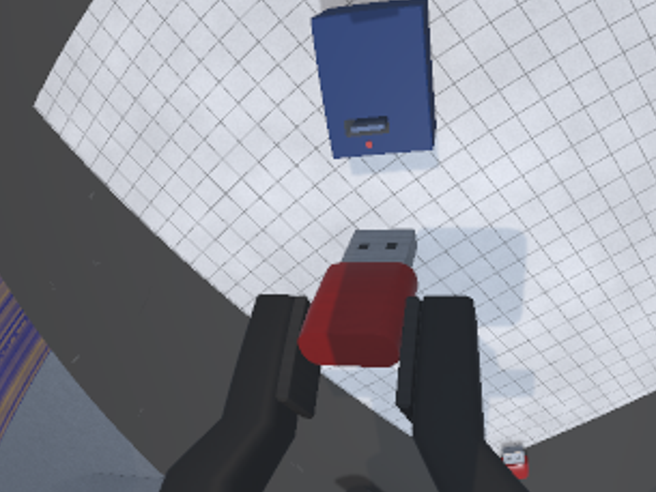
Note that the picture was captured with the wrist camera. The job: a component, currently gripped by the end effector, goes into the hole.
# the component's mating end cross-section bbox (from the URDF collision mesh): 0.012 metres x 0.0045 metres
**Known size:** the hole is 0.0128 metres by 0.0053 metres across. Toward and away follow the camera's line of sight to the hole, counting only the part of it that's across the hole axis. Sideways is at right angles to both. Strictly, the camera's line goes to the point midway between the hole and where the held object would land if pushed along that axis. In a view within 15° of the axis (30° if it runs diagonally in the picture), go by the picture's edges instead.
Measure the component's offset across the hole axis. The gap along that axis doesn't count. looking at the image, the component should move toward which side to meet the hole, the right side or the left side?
the left side
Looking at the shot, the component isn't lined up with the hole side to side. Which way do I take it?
Left
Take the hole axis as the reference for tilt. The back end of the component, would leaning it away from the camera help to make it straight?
No
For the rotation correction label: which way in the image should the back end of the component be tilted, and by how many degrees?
Right, 4.9°
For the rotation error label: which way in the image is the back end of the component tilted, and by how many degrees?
Left, 4.9°
